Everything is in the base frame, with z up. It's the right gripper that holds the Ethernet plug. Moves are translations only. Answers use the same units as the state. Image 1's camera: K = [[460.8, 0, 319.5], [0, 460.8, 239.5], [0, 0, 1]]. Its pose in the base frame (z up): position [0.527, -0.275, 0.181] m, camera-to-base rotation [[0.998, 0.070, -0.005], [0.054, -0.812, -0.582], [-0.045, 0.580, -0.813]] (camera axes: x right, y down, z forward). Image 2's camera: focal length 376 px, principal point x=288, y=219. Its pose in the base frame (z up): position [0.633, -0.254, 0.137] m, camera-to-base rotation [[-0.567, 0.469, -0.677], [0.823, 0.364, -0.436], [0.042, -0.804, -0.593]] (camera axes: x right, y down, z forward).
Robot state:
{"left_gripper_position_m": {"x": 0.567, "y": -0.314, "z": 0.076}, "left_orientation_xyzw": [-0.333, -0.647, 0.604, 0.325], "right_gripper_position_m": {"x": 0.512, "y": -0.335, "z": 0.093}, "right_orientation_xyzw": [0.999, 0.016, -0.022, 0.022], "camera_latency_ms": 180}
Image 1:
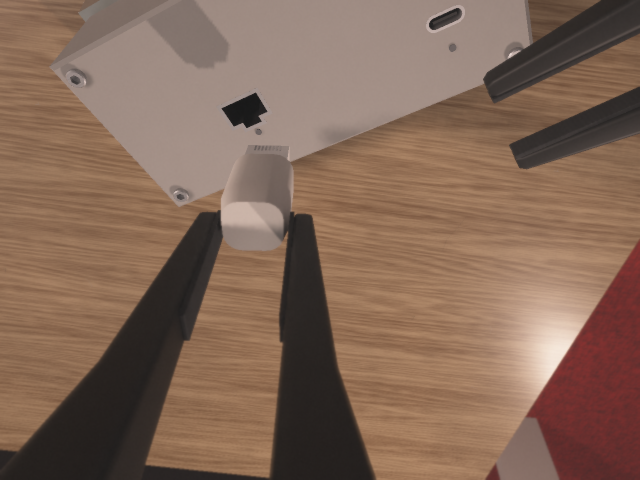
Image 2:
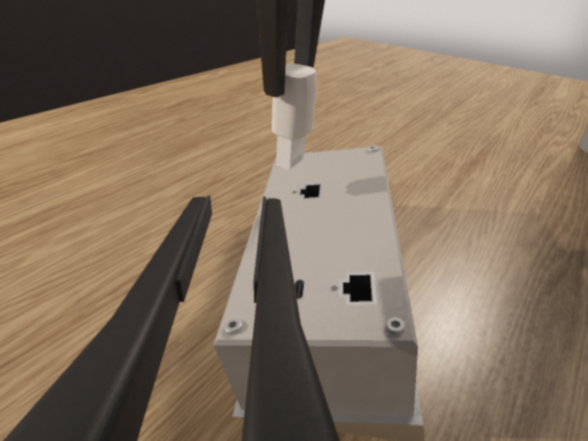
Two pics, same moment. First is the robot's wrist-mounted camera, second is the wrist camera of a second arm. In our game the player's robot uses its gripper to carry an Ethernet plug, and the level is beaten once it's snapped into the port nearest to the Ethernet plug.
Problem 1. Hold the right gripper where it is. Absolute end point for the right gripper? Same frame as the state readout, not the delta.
{"x": 0.512, "y": -0.335, "z": 0.093}
